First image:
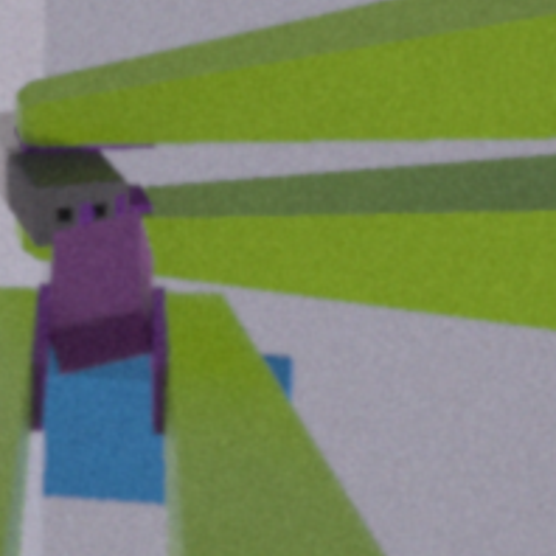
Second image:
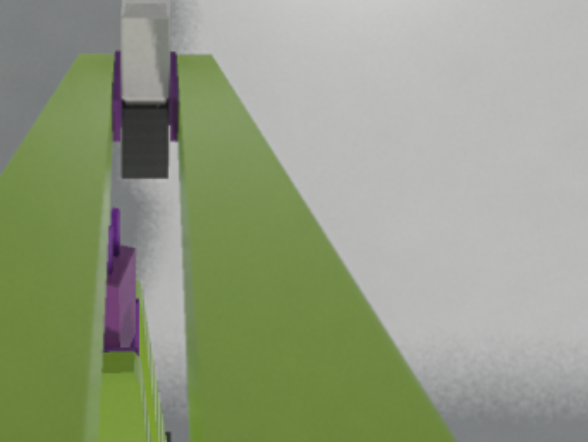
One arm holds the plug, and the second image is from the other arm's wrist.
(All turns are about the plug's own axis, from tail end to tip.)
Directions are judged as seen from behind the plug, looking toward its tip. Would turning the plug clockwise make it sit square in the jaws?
yes

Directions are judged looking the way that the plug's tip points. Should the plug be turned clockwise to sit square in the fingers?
yes
